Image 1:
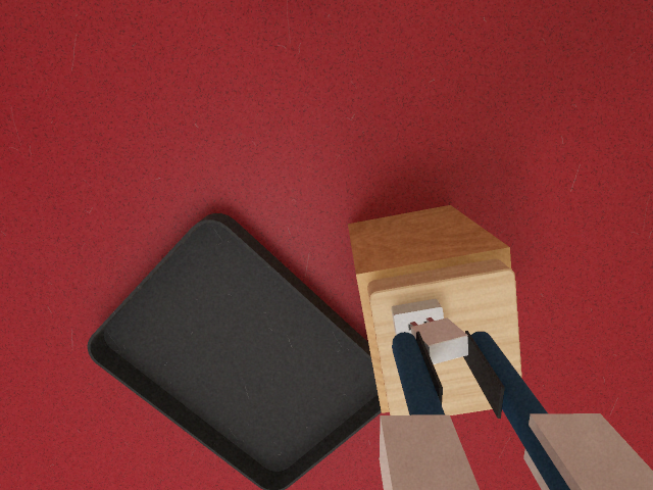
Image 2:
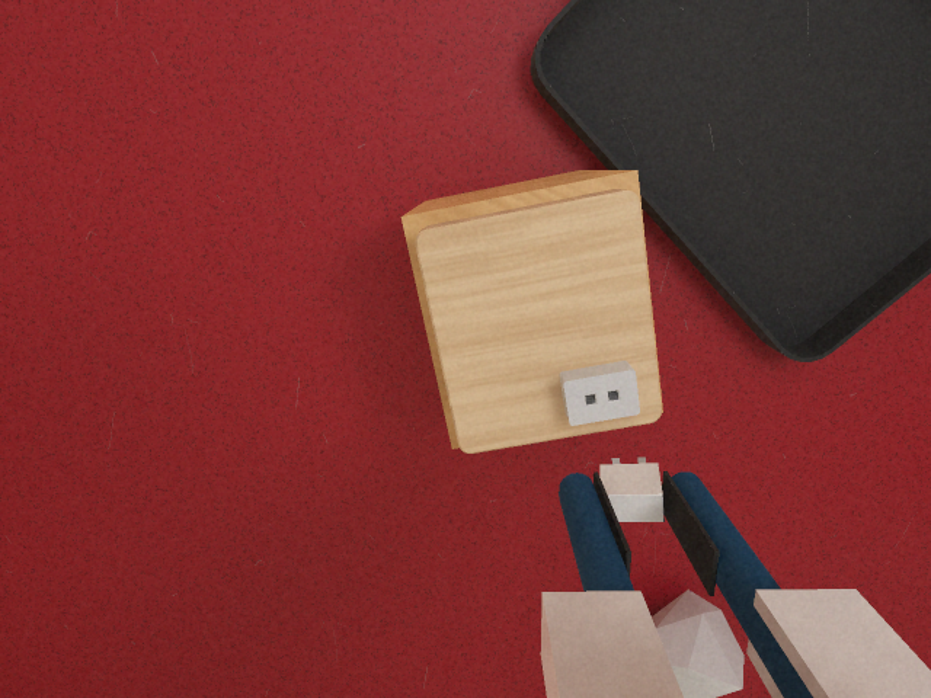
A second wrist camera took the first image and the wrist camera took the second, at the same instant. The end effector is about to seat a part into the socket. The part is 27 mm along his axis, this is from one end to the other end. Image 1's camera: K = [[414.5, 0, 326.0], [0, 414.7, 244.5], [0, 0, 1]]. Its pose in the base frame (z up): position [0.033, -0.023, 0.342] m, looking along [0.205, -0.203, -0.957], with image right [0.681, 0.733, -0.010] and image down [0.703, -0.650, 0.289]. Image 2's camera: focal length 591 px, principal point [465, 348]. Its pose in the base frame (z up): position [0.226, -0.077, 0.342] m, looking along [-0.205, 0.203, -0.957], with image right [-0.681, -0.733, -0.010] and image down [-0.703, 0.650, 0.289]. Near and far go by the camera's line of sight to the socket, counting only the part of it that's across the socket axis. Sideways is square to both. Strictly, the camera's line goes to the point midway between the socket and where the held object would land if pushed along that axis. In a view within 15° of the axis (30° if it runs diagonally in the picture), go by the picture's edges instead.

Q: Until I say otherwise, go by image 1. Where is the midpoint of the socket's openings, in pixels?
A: [419, 325]
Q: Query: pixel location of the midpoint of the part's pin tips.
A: [420, 322]
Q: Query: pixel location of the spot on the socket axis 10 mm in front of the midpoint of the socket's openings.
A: [424, 335]
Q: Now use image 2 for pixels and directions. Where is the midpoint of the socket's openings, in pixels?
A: [602, 398]
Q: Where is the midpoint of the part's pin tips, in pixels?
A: [628, 461]
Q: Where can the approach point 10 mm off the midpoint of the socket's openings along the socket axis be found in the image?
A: [608, 409]
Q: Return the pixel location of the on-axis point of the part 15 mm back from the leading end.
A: [630, 486]
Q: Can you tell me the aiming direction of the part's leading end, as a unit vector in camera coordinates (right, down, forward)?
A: [0.22, -0.32, 0.92]
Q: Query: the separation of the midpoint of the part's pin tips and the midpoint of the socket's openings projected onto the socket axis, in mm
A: 21.5
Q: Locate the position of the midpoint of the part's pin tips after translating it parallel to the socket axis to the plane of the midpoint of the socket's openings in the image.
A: [613, 432]
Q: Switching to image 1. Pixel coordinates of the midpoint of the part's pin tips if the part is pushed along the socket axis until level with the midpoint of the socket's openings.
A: [411, 302]
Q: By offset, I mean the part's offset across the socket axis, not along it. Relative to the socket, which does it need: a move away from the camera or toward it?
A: away
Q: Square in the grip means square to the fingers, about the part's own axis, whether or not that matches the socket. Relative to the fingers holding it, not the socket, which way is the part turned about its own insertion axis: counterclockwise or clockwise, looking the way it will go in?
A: Counterclockwise
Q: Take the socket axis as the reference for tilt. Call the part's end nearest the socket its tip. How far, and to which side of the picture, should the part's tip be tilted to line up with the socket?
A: 12° to the right
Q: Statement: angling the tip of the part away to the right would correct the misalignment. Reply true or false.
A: true
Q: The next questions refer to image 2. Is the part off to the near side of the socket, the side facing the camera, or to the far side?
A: far
